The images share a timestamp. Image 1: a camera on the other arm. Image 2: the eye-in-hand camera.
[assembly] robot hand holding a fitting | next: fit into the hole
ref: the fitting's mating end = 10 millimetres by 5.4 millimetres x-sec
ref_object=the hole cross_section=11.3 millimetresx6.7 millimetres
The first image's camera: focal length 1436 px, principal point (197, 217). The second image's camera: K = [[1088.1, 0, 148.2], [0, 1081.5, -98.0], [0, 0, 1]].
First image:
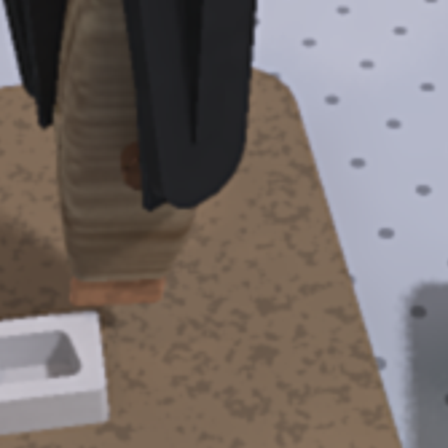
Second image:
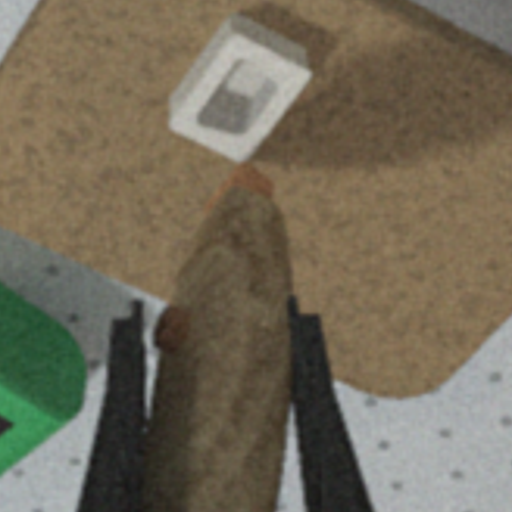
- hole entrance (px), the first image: (27, 357)
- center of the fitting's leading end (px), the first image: (113, 286)
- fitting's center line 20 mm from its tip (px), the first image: (131, 151)
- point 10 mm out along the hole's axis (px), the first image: (16, 291)
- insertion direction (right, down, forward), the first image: [0.02, 0.73, 0.68]
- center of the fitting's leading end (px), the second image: (241, 191)
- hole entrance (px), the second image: (239, 100)
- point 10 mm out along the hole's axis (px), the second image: (243, 150)
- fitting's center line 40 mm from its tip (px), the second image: (208, 497)
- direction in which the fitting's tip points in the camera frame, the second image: [0.15, -0.49, 0.86]
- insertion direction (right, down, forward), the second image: [0.02, -0.40, 0.91]
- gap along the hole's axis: 3 mm
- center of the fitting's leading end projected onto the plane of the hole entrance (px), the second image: (240, 178)
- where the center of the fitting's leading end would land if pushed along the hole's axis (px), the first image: (114, 302)
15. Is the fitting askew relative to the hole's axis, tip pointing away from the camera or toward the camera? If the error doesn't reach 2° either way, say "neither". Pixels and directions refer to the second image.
toward
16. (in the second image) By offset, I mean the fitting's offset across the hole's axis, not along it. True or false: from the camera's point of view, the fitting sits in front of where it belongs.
False
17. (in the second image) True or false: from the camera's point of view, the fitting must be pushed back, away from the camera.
False
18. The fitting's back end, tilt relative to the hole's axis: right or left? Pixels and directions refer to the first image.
right
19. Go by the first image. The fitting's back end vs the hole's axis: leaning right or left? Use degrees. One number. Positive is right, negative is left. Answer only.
8.3
